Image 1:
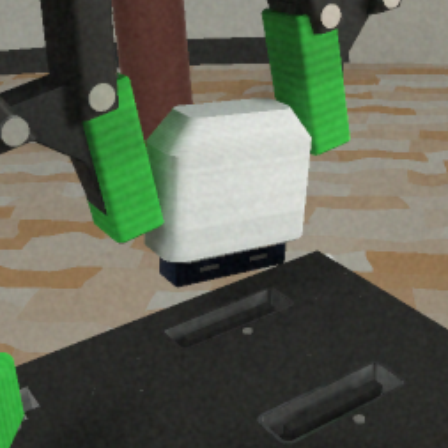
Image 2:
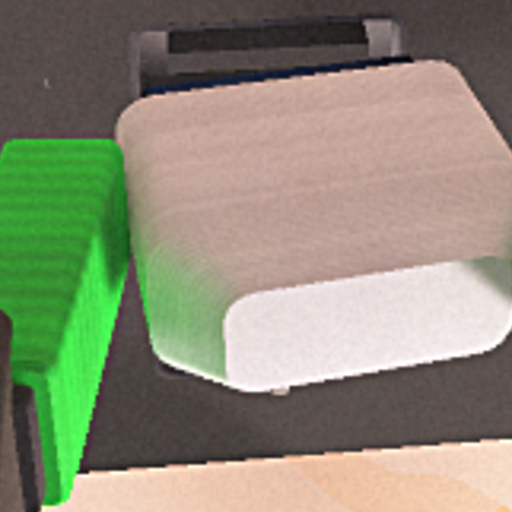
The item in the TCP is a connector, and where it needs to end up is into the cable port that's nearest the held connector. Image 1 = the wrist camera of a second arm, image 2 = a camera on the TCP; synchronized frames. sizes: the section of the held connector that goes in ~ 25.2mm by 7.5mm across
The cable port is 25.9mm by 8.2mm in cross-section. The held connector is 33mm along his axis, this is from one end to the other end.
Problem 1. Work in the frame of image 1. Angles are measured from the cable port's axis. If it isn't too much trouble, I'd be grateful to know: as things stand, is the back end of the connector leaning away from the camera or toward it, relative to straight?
Away
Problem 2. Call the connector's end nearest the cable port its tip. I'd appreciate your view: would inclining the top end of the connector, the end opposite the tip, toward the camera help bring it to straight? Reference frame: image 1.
Yes
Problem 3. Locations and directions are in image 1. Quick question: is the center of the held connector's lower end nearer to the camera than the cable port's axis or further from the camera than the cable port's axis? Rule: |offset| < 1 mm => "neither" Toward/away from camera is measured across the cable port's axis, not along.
further
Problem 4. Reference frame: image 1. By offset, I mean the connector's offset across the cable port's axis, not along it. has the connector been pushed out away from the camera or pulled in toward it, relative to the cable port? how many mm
pushed out away from the camera, 1.3 mm
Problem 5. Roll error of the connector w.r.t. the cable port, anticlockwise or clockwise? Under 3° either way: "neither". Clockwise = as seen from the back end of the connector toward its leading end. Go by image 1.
neither
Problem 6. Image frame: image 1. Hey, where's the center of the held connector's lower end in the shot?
(223, 268)
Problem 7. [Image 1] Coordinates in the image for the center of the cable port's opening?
(229, 317)
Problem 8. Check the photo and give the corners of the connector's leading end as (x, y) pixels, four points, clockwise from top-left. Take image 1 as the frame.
(157, 272), (265, 249), (286, 263), (176, 288)
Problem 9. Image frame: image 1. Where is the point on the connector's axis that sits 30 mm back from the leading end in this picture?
(231, 120)
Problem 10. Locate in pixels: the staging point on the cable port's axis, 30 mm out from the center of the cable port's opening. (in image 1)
(216, 180)
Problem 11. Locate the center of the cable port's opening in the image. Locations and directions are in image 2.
(269, 62)
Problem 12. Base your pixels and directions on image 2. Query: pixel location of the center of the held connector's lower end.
(280, 104)
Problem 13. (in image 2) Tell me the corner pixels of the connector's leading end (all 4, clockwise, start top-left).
(140, 86), (412, 52), (410, 120), (145, 156)
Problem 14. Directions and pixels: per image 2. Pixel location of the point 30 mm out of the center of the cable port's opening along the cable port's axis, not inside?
(289, 237)
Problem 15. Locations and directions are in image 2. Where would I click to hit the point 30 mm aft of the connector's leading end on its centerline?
(363, 302)
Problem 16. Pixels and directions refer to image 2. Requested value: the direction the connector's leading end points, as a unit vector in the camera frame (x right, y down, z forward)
[-0.26, -0.44, 0.86]
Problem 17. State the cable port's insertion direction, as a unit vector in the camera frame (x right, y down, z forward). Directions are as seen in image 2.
[-0.11, -0.44, 0.89]
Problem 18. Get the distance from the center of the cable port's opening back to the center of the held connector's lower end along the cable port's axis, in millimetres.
10.6 mm
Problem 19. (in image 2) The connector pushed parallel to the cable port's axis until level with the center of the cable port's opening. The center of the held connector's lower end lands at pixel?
(273, 50)
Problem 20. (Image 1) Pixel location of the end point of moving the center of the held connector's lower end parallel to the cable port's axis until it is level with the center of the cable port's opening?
(227, 313)
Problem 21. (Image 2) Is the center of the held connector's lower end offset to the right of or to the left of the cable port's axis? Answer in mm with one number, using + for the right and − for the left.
0.5
